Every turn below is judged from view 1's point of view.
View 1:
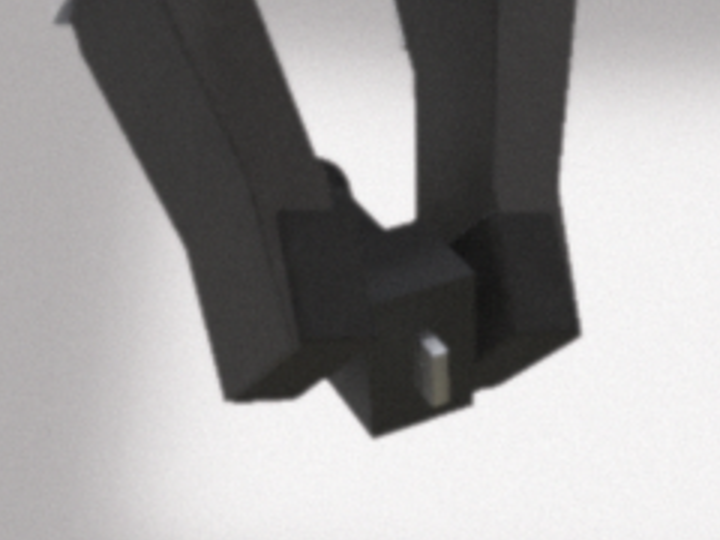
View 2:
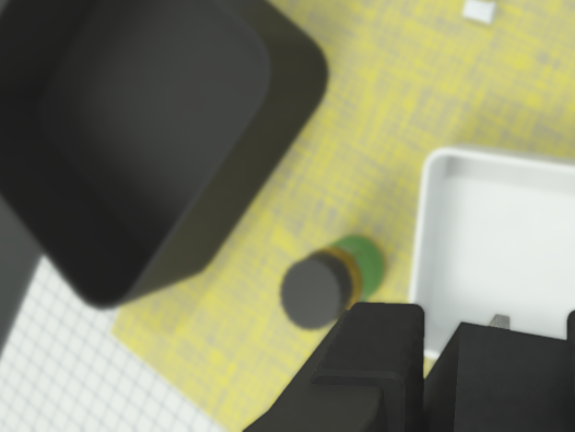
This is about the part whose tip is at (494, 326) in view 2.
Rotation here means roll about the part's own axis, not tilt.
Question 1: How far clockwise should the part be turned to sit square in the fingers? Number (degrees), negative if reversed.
17
